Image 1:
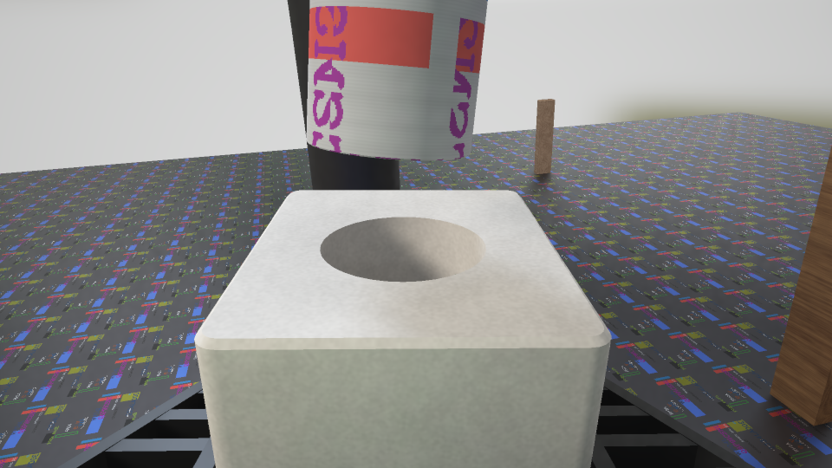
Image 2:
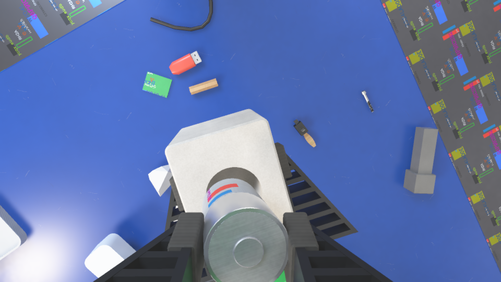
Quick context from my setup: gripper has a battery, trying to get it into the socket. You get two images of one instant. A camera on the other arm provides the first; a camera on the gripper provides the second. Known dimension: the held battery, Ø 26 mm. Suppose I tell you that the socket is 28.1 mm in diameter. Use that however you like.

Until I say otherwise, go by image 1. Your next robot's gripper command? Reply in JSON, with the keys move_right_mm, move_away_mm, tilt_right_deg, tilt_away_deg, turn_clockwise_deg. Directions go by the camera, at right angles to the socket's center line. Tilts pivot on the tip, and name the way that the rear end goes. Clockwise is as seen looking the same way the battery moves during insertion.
{"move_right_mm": 2.2, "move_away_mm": -0.6, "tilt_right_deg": -5, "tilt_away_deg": -5, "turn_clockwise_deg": 0}
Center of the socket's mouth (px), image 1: (403, 244)
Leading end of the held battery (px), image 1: (389, 147)
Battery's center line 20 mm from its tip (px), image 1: (398, 13)
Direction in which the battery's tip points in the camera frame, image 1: [-0.08, 0.95, 0.29]
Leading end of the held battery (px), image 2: (231, 207)
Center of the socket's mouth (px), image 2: (234, 194)
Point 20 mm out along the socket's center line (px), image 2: (236, 209)
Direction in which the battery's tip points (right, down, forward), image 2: [-0.16, -0.06, 0.99]
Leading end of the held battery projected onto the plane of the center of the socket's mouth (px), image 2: (229, 194)
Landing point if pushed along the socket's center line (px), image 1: (390, 243)
